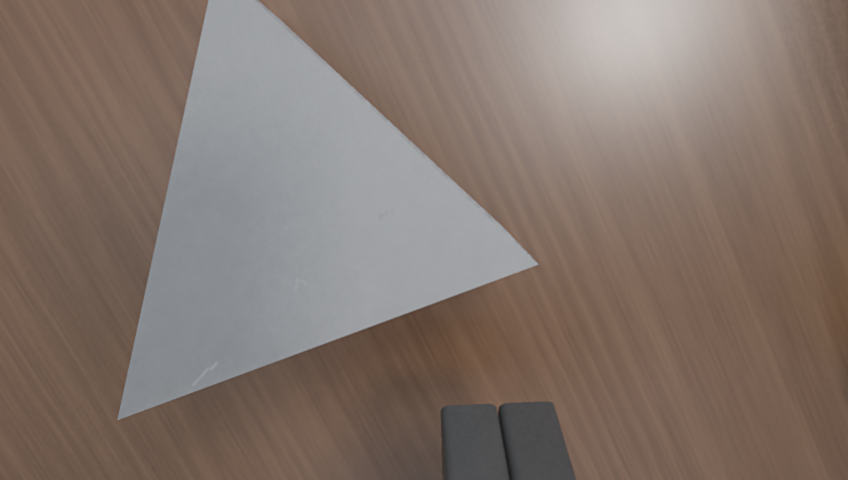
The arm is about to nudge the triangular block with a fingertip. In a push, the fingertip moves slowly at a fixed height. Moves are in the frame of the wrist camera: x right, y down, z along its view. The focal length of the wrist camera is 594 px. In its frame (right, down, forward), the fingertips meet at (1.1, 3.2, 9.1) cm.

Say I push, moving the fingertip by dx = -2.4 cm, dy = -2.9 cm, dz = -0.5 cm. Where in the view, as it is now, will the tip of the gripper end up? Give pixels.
(335, 262)

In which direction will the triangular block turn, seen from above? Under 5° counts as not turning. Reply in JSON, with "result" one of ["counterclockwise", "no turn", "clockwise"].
{"result": "no turn"}

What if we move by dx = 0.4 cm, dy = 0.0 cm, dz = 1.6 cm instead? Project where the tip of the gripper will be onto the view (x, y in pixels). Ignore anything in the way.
(508, 419)

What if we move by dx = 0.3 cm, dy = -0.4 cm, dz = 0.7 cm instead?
(506, 408)
